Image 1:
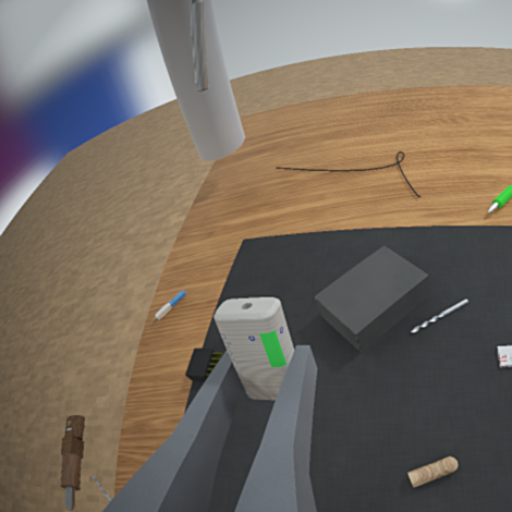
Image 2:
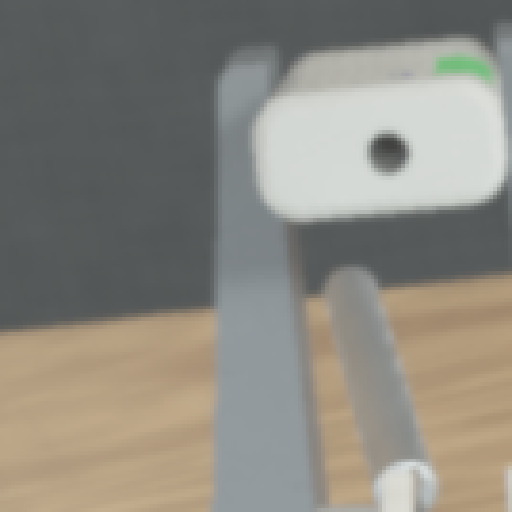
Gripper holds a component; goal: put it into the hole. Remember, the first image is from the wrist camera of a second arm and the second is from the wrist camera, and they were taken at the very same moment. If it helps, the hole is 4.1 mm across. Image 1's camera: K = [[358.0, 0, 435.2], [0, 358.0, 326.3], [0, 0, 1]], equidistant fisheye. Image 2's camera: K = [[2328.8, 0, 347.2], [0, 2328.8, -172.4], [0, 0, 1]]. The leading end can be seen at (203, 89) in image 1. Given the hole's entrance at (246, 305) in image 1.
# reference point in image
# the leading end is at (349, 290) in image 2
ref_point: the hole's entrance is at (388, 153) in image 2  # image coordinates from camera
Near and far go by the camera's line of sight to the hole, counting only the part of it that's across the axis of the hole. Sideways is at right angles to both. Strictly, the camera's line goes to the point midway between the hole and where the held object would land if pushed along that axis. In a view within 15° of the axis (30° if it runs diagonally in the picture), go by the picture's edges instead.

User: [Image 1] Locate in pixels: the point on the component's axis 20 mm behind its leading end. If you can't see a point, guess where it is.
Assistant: (197, 20)
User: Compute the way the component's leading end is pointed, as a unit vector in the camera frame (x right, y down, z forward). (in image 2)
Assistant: [-0.12, -0.25, 0.96]
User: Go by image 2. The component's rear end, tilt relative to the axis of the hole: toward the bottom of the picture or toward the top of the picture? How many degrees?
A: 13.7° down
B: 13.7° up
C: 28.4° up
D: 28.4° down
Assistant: A
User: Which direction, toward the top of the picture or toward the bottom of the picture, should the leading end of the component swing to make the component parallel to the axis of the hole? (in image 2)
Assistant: down
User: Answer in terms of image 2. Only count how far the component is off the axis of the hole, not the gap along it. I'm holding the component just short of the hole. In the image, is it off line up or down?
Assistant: up
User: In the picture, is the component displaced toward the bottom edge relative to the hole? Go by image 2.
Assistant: No
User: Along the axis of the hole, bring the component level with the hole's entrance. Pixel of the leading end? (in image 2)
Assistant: (388, 139)
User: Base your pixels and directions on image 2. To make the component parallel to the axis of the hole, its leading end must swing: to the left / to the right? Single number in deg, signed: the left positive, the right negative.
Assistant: -10.0
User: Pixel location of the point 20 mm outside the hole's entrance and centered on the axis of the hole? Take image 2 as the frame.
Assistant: (379, 188)
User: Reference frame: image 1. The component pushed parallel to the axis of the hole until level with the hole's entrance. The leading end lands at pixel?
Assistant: (248, 303)
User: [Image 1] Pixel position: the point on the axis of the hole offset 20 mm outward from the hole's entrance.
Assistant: (230, 250)
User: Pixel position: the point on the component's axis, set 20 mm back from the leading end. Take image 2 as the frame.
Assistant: (393, 444)
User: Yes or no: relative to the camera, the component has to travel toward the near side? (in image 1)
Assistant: Yes
